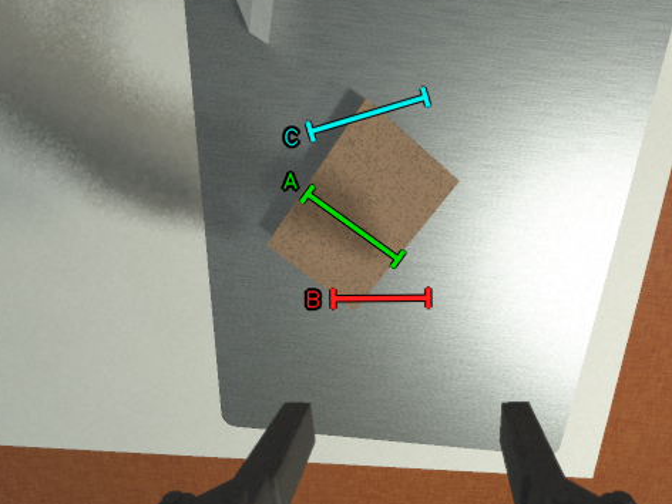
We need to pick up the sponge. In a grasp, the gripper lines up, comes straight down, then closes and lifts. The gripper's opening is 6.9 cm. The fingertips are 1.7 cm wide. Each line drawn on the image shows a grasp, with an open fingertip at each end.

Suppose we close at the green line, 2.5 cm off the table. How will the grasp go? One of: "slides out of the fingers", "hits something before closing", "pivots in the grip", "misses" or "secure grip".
hits something before closing
